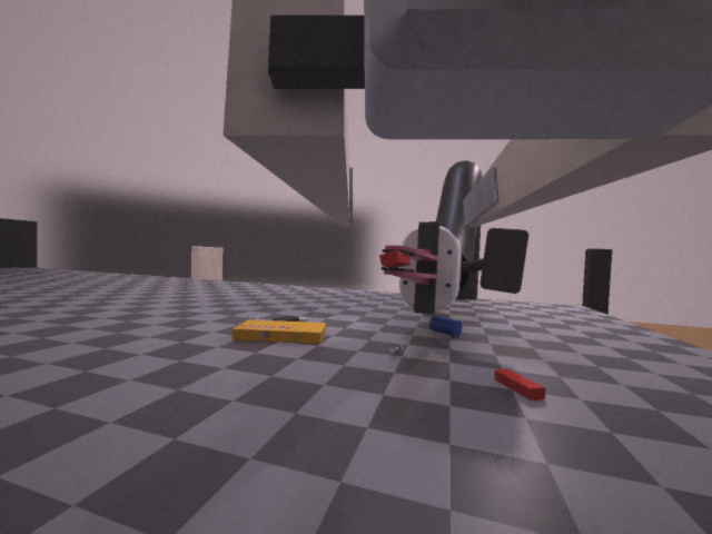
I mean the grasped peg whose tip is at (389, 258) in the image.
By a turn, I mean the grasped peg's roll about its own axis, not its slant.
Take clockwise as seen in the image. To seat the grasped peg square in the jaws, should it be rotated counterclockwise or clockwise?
clockwise
